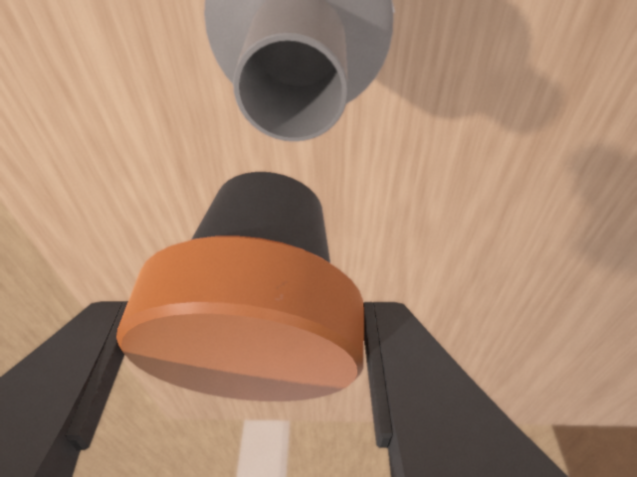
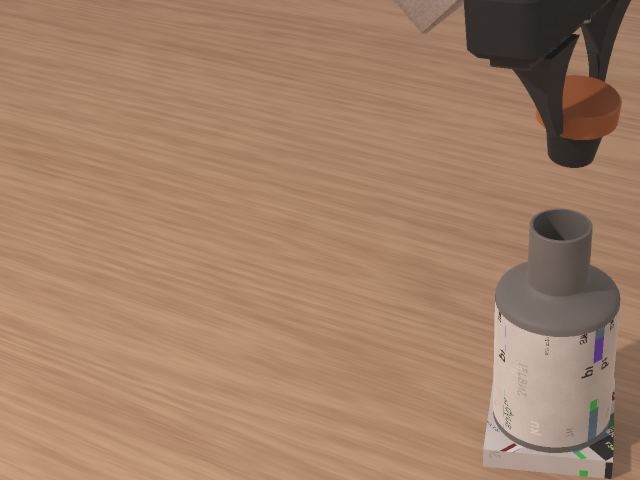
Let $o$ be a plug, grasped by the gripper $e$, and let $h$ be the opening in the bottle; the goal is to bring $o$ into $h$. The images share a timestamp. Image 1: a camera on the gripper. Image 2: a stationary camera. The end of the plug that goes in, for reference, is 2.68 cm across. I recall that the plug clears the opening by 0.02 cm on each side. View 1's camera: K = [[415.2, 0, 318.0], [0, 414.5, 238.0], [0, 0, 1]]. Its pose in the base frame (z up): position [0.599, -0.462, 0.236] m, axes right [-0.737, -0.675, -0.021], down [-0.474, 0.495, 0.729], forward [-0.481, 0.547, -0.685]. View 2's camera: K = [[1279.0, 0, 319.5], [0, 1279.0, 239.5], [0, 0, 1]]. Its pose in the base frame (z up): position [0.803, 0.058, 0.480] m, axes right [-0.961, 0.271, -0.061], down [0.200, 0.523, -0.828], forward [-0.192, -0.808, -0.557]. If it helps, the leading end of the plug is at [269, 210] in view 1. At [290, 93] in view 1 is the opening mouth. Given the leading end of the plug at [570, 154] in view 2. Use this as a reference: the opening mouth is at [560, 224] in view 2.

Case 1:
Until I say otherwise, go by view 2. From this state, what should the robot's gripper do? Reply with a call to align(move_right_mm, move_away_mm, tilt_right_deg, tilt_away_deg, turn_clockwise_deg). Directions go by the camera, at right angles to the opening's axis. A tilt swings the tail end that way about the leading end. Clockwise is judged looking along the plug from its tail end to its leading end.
align(-2.8, 2.9, -5, 4, 0)

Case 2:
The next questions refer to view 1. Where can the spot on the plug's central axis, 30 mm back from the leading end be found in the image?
[244, 354]

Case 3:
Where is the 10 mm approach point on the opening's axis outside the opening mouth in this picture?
[288, 113]

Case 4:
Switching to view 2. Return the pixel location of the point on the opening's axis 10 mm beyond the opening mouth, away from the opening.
[561, 207]

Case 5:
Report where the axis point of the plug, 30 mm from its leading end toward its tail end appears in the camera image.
[579, 99]

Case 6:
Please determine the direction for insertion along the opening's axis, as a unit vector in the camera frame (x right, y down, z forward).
[0.06, 0.83, 0.56]

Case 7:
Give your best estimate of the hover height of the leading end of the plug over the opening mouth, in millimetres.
41.3 mm

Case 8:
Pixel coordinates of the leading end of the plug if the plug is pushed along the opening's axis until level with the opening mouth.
[566, 228]

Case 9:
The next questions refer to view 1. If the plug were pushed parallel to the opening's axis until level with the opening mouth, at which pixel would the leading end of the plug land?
[285, 106]
